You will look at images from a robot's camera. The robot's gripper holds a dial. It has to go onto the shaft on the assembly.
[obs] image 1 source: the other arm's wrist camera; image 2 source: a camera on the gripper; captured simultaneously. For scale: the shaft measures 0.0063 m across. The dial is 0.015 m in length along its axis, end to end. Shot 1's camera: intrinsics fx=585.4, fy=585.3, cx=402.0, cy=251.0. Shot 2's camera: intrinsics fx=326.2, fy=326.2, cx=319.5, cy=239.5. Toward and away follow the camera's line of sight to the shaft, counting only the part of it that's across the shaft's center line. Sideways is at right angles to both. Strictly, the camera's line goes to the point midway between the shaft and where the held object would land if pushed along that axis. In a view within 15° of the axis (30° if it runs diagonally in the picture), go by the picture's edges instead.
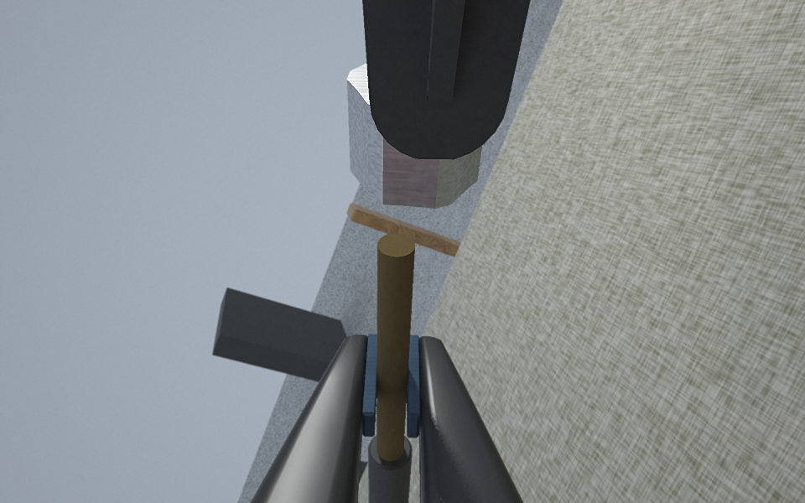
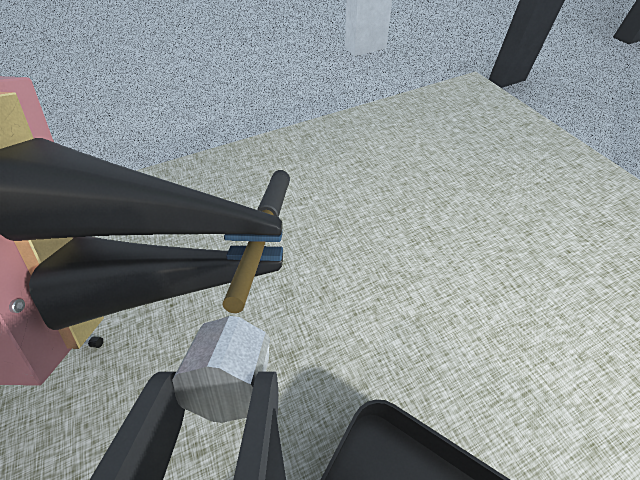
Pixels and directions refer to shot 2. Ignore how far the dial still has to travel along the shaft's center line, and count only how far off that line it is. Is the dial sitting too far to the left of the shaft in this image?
No
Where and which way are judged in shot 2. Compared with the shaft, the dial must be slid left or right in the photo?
Left
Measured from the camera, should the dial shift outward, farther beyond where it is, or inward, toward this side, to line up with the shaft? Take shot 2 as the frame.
Inward
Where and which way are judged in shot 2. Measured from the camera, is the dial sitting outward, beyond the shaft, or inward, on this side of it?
Outward
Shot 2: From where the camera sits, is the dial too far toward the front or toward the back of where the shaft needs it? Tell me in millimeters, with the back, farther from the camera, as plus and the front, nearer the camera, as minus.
+1 mm
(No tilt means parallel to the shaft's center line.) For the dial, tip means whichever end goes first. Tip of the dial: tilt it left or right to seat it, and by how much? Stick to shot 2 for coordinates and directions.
Left by 2.5°
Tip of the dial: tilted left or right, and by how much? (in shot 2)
Right by 2.5°
